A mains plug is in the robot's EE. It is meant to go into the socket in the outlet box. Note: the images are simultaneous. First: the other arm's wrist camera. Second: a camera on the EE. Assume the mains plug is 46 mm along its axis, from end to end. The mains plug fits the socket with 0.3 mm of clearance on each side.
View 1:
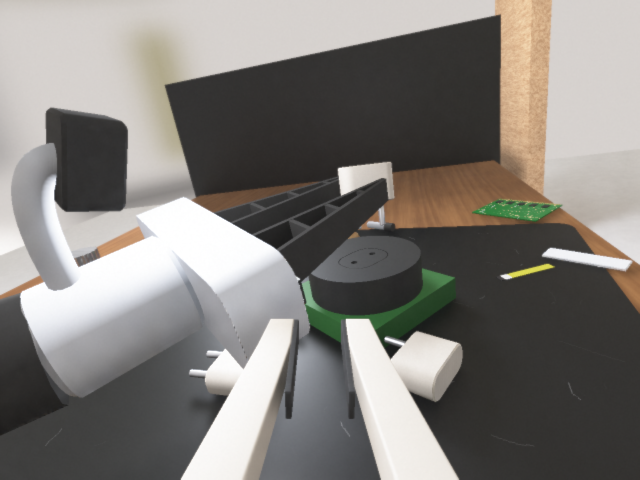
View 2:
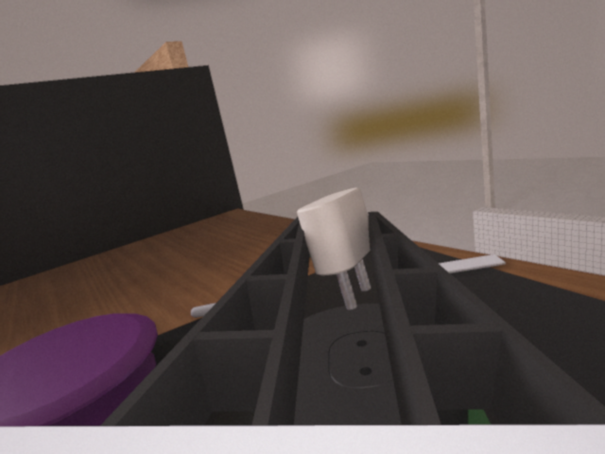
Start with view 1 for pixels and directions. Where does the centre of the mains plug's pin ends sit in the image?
[370, 226]

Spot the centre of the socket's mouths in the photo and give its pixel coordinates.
[363, 257]

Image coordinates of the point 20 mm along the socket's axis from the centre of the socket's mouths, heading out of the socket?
[360, 233]

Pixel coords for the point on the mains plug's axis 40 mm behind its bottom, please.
[365, 172]

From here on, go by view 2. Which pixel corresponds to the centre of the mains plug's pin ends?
[359, 298]

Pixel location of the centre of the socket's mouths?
[363, 356]

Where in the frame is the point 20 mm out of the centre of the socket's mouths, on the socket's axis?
[356, 315]

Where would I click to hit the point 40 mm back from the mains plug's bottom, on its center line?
[333, 210]

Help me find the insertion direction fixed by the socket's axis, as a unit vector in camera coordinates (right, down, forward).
[0.19, 0.94, 0.28]

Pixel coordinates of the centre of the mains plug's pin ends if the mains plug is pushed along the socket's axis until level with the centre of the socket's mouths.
[366, 342]

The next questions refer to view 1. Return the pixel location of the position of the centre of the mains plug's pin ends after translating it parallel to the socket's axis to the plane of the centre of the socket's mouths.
[374, 254]

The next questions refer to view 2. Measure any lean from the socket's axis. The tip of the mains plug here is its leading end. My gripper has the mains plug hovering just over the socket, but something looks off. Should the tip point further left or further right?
Further left.

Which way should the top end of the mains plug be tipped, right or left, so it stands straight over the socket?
It should be tipped right.

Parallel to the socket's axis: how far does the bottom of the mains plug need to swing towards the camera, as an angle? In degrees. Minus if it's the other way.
-7.9

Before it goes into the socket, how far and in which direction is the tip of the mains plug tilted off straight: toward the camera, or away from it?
7.9° toward the camera

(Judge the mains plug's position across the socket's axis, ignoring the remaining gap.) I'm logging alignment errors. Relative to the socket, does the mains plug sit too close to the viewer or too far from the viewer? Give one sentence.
It sits too far from the viewer.

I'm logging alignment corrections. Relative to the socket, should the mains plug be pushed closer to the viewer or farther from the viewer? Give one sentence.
It should be pushed closer to the viewer.

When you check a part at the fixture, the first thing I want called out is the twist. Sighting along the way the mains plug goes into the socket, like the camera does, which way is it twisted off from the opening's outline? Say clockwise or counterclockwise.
clockwise

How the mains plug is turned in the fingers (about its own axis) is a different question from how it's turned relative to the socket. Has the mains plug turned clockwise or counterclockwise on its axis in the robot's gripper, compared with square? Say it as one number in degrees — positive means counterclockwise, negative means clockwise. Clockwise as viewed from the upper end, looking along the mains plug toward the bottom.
-22.6
